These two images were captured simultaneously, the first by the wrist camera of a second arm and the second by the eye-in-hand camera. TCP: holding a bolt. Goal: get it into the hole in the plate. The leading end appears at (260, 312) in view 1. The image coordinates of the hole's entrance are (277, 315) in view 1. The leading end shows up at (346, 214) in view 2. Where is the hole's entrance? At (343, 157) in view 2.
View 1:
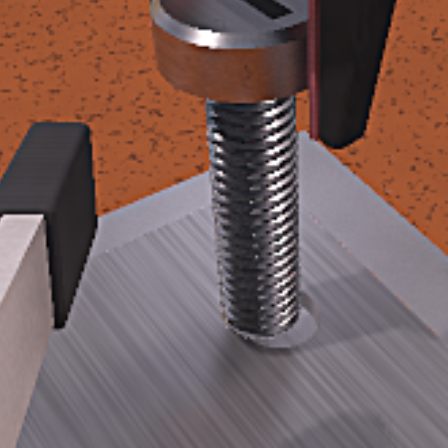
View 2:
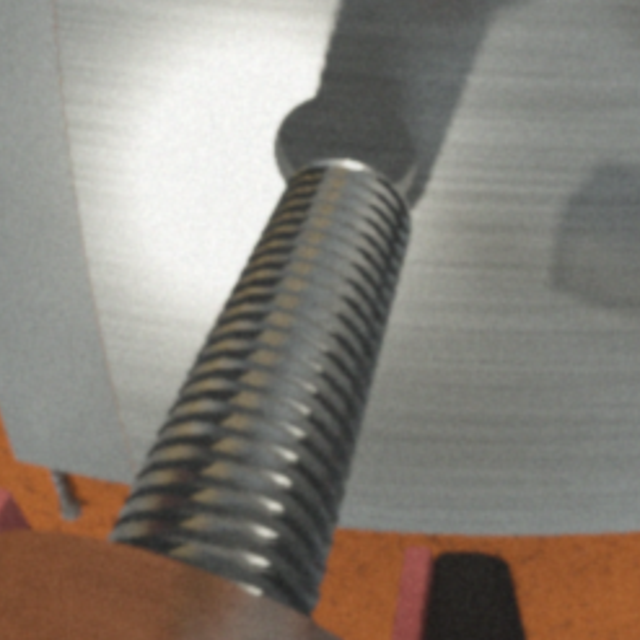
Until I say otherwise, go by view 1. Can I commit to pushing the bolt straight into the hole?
No. Swing the bolt's tail end 5° to the right and 4° nearer to the camera, pivoting on its leading end. Shift the bolt 3 mm to the right and 4 mm further from the camera. Then slide it straight in.
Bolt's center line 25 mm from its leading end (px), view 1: (255, 214)
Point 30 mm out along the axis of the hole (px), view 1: (286, 206)
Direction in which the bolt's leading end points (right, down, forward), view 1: [0.03, 0.80, 0.59]
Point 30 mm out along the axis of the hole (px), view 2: (306, 319)
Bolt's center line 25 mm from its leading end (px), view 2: (291, 358)
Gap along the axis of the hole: 5 mm
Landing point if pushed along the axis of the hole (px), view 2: (350, 194)
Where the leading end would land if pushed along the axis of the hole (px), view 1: (259, 328)
